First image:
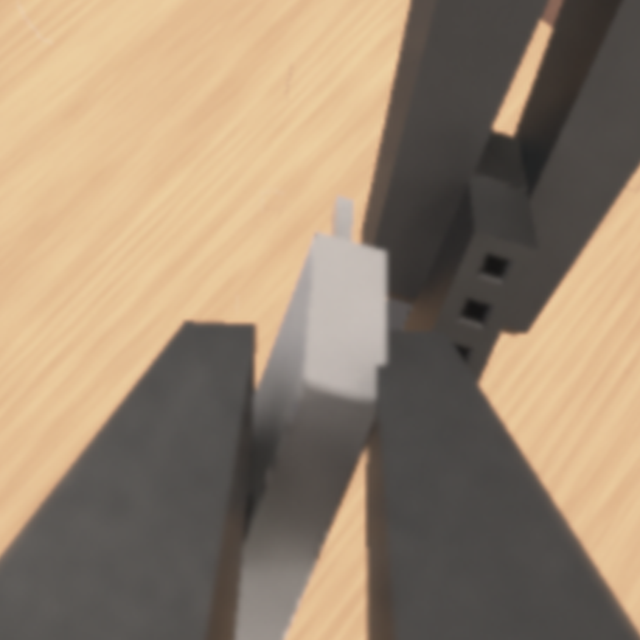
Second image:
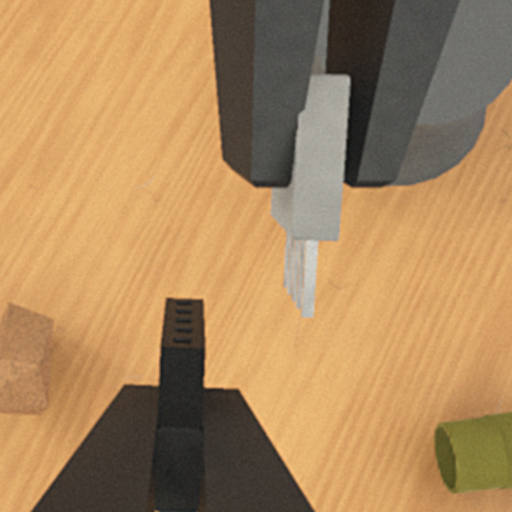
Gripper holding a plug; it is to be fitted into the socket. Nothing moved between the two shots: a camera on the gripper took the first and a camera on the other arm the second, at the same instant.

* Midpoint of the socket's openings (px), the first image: [456, 356]
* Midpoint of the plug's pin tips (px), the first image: [308, 296]
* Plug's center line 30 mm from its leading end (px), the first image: [290, 516]
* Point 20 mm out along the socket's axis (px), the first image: [467, 485]
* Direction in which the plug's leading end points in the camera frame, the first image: [0.04, -0.46, 0.89]
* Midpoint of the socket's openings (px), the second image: [183, 320]
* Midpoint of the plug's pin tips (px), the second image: [296, 300]
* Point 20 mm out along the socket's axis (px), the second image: [189, 188]
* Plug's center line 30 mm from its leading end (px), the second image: [309, 89]
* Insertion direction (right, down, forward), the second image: [-0.04, 0.98, 0.21]
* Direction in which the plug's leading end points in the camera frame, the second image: [-0.04, 0.99, 0.16]
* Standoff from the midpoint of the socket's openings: 5 mm
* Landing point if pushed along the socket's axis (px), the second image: [294, 332]
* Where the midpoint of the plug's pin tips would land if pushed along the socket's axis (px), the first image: [309, 270]
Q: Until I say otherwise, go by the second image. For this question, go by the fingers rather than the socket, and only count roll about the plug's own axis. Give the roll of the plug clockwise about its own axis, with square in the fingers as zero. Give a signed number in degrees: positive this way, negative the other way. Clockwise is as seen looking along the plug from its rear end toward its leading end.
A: 16
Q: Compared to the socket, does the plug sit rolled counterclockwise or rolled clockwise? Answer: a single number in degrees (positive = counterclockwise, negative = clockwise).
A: 1
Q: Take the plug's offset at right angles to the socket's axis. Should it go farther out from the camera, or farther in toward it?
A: Farther out from the camera, 3 mm.
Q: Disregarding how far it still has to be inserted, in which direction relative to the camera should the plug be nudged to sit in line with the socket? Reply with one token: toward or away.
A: away
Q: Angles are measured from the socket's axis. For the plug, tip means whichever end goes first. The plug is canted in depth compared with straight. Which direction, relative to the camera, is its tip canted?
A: Toward the camera
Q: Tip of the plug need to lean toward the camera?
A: No
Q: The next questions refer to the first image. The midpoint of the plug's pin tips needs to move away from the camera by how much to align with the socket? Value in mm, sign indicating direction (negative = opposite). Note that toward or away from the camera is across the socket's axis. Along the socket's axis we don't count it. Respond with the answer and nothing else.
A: 10
